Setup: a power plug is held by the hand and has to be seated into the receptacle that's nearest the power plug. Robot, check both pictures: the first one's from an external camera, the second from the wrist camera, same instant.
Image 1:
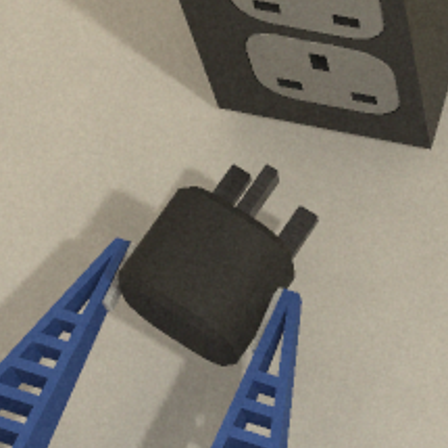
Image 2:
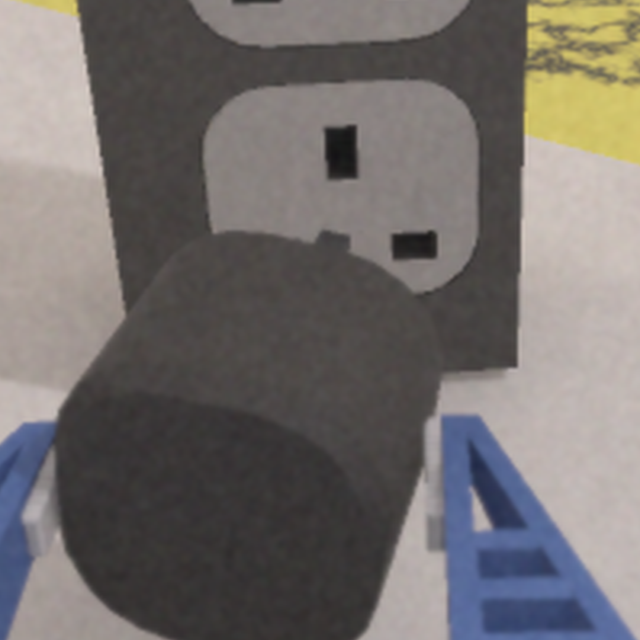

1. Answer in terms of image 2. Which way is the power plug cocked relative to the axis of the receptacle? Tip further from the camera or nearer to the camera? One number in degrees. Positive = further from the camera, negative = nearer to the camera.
-2
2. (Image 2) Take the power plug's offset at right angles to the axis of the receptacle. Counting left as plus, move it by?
-3.5 mm
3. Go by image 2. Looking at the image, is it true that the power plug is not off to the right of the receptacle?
Yes
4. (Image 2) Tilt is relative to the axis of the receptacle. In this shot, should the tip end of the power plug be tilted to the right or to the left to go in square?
It should be tilted to the left.
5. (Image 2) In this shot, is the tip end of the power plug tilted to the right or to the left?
It's tilted to the right.
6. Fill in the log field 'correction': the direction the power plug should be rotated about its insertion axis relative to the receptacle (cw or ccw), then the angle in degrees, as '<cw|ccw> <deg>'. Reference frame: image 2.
ccw 8
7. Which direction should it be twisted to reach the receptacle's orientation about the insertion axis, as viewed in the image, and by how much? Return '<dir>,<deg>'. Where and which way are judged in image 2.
counterclockwise,8
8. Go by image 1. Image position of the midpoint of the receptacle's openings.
(322, 75)
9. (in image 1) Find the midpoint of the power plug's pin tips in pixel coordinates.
(274, 180)
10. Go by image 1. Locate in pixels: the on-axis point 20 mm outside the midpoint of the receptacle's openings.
(302, 138)
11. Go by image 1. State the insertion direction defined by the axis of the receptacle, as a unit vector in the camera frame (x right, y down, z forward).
[0.22, -0.83, 0.51]
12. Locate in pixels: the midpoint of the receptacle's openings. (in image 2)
(343, 197)
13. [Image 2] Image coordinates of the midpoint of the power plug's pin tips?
(329, 302)
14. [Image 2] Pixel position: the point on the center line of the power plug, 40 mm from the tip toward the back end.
(231, 495)
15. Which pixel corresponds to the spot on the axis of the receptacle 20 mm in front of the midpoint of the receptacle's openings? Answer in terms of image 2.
(350, 255)
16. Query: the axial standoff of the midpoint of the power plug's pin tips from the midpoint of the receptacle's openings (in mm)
33.9 mm
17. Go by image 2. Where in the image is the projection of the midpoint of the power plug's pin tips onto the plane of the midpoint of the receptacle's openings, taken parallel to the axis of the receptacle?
(321, 196)
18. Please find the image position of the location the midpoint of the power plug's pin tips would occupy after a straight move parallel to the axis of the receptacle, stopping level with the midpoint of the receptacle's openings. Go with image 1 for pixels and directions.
(310, 72)
